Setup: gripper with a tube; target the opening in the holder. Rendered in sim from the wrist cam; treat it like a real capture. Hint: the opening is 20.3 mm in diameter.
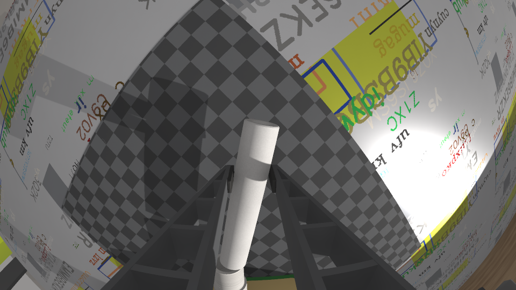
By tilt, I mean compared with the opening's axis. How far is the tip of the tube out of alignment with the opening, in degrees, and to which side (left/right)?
11 degrees, left
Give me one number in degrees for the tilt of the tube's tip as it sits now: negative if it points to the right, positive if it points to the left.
+11°
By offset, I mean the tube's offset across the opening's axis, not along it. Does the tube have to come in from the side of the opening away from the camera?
No
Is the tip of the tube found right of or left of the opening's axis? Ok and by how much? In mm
4.5 mm right
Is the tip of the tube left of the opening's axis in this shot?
No
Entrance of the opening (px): (227, 262)
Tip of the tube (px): (232, 260)
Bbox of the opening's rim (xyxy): [214, 254, 240, 271]
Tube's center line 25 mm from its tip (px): (237, 236)
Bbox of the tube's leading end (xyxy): [219, 251, 245, 270]
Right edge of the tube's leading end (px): (245, 260)
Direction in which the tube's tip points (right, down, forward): [-0.20, 0.95, 0.24]
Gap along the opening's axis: 6.4 mm
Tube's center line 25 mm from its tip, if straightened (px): (230, 236)
